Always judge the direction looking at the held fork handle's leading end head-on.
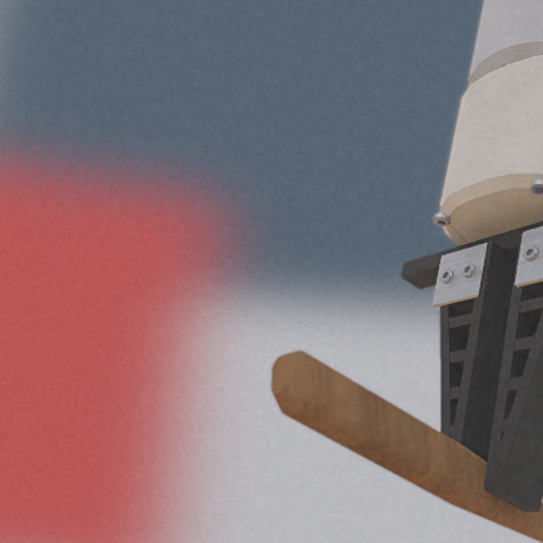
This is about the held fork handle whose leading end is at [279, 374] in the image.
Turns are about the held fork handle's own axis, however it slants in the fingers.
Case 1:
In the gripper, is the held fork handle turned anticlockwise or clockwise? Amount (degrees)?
Anticlockwise, 22°
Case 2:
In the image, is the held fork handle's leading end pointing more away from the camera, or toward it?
Toward
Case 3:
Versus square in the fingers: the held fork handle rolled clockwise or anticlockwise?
Anticlockwise
